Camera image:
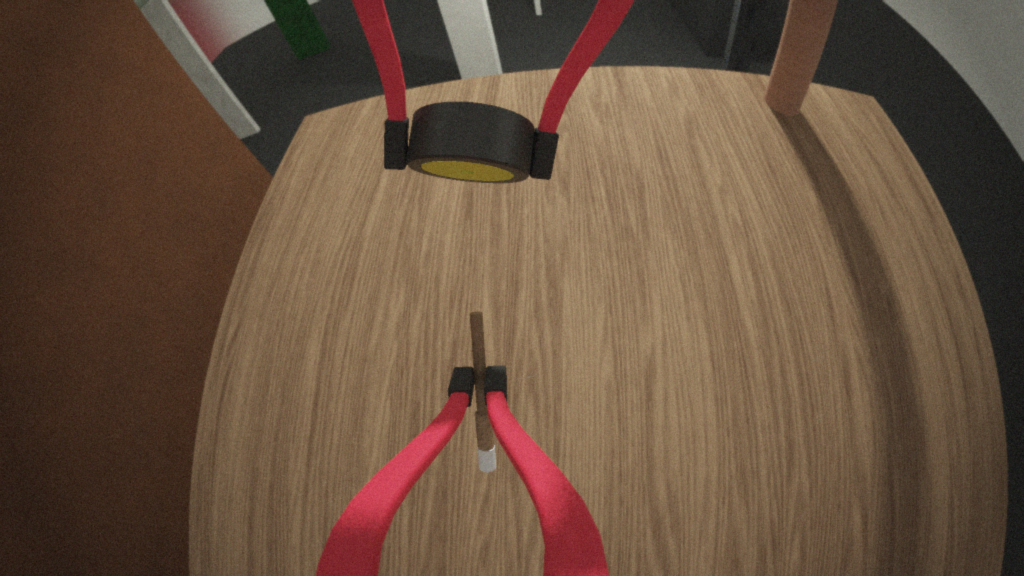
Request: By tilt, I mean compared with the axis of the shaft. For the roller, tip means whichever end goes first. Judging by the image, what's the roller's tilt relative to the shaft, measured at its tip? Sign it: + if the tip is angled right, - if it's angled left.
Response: -9°
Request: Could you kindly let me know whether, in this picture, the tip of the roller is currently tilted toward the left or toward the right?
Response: The tip is tilted toward the left.
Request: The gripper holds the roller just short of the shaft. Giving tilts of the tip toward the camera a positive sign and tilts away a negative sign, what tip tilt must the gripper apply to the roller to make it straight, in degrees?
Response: -2°
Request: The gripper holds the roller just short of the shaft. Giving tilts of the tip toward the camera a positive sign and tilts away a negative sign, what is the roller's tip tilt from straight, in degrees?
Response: +2°
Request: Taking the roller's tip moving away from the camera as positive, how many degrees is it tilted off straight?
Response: -2°
